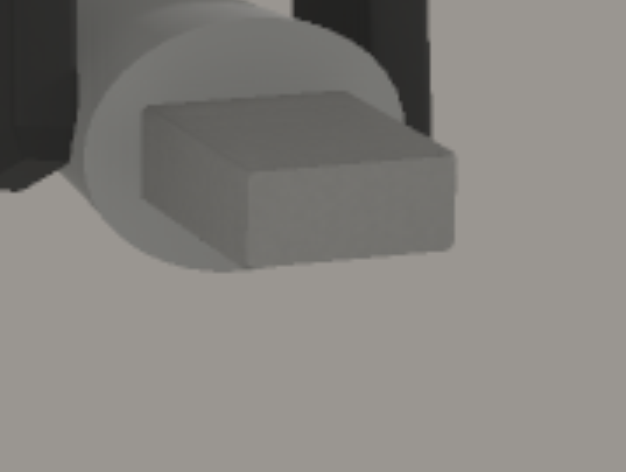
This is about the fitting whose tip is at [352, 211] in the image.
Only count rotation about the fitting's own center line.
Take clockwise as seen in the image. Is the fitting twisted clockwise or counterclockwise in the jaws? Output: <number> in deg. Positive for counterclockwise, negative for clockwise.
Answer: +8
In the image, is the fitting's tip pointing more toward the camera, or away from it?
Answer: Toward
